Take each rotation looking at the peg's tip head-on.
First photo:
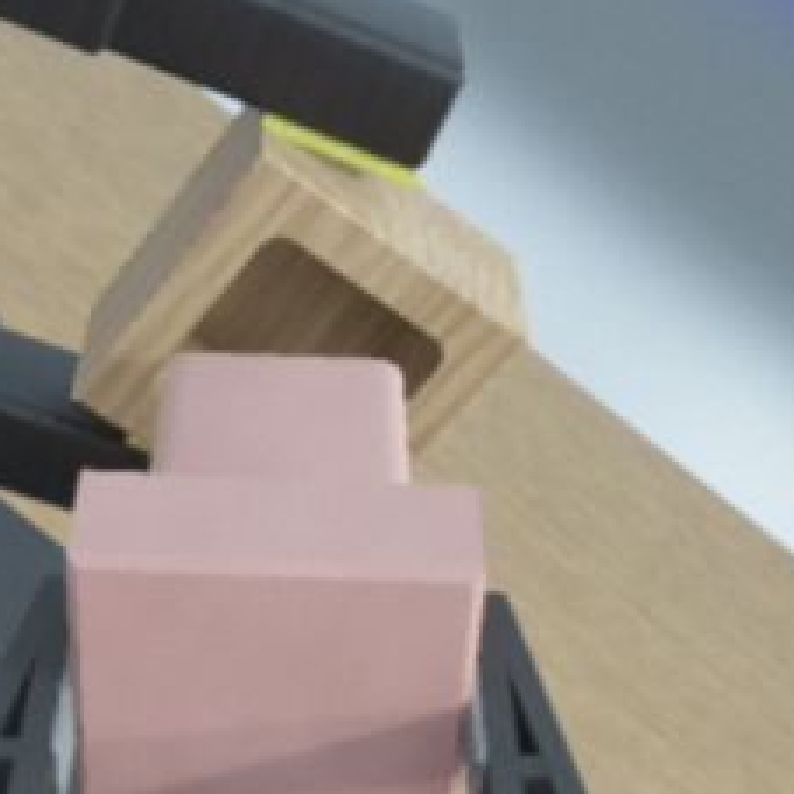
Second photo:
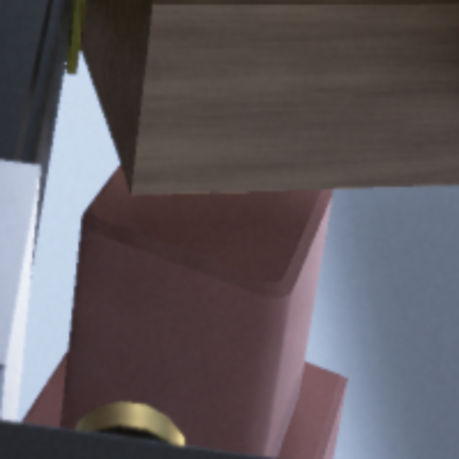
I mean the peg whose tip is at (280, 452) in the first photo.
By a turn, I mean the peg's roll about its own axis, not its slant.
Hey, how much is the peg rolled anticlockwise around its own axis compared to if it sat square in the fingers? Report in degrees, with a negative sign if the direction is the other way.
0

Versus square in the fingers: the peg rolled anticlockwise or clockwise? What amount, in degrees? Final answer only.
0 degrees
